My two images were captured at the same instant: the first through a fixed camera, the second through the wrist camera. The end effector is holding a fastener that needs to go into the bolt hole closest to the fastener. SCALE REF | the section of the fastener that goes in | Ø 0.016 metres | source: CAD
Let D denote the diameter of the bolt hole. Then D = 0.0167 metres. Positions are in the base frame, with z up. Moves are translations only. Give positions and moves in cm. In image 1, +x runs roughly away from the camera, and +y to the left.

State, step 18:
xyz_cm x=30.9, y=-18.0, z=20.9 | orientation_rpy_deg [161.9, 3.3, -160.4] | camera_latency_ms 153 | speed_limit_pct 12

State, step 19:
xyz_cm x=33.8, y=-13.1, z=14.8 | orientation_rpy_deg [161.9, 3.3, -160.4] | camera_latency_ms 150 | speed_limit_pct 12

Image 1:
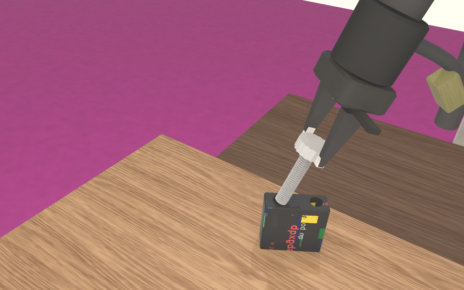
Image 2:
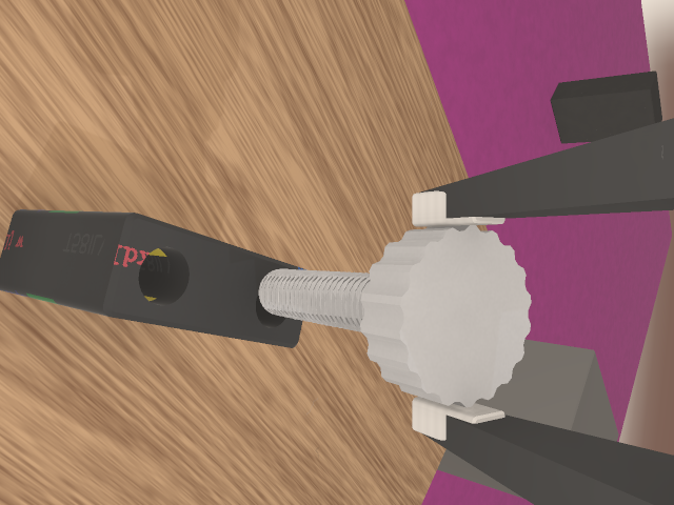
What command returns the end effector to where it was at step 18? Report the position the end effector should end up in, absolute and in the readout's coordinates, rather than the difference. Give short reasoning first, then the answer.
Now at x=33.8, y=-13.1, z=14.8
Move by x=-2.9, y=-4.9, z=6.1
x: 33.8 - 2.9 = 30.9
y: -13.1 - 4.9 = -18.0
z: 14.8 + 6.1 = 20.9
So: x=30.9, y=-18.0, z=20.9
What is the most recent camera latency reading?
150 ms
